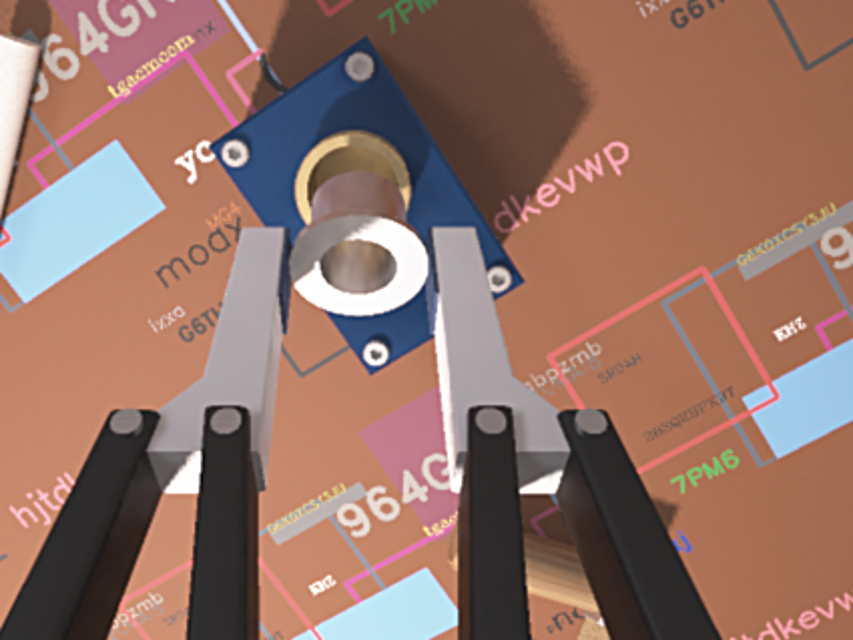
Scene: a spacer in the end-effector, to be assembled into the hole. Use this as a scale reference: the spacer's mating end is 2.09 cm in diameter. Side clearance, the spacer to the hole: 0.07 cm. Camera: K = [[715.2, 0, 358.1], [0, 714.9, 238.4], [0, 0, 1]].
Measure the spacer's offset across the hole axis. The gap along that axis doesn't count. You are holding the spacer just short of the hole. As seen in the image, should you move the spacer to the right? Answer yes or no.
No
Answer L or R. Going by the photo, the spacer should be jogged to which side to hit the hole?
L
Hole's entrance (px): (352, 191)
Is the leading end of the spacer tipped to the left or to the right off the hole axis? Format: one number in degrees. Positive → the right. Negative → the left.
-2
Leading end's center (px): (358, 209)
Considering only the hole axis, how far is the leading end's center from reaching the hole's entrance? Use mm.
Hard to tell when looking along the axis: roughly 3 to 21 mm. A side view would help.
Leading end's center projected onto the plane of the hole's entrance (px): (360, 198)
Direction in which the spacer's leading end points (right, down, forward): [0.00, -0.67, 0.74]
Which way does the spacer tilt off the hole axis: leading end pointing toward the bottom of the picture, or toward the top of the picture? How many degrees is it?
29 degrees up
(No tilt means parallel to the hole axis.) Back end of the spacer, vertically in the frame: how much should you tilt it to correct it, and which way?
29°, up
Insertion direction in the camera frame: [0.04, -0.23, 0.97]
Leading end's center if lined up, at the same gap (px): (349, 201)
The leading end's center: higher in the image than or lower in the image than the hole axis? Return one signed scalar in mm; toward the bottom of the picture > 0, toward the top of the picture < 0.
2
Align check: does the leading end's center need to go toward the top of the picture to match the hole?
Yes
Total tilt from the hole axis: 29 degrees
